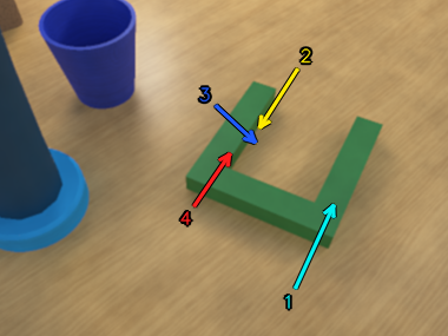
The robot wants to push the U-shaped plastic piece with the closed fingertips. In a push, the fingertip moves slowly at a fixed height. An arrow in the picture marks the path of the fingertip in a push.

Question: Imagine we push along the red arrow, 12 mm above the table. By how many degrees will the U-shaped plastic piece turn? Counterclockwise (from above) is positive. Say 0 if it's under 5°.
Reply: -20
